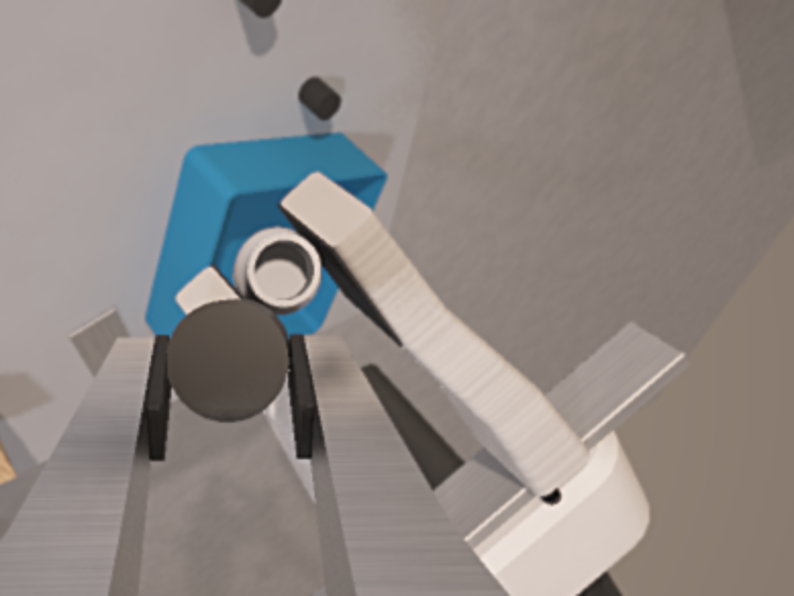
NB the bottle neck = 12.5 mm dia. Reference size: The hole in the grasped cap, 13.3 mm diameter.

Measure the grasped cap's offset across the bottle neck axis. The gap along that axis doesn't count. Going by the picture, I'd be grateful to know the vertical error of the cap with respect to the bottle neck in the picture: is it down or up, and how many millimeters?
Down, 13.8 mm

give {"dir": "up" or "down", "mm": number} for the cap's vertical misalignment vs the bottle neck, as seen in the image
{"dir": "down", "mm": 13.8}

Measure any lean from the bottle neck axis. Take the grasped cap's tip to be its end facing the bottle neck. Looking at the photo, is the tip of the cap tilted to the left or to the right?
To the right.

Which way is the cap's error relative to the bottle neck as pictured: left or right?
Left

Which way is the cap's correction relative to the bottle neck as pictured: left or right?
Right

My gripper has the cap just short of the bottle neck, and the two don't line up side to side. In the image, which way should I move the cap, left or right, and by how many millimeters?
Right, 7.9 mm
